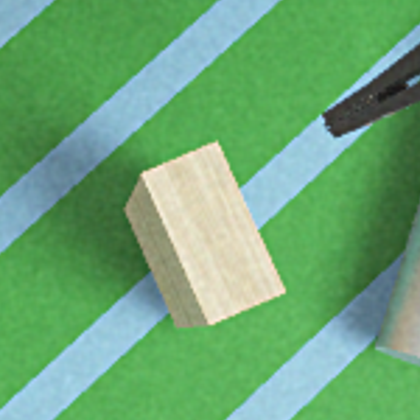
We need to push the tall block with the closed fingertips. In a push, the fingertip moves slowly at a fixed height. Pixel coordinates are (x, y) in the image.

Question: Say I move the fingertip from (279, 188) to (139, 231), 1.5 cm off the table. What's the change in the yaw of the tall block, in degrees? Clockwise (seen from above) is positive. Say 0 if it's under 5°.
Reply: -53
